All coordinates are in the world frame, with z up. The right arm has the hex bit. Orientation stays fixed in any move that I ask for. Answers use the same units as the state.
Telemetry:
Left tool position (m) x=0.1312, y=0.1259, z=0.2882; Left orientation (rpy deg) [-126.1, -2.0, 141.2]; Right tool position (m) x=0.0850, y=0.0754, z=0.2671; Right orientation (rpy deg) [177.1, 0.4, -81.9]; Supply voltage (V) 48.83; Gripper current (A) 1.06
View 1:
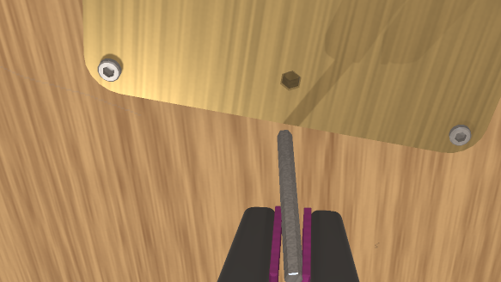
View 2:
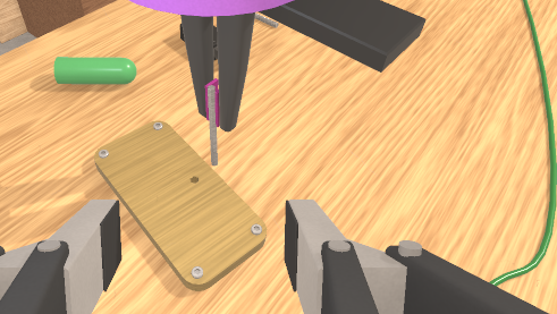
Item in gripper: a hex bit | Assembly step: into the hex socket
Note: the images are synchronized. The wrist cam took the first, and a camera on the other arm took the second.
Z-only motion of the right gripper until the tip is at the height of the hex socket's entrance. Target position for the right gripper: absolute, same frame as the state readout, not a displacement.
x=0.0850, y=0.0754, z=0.2659
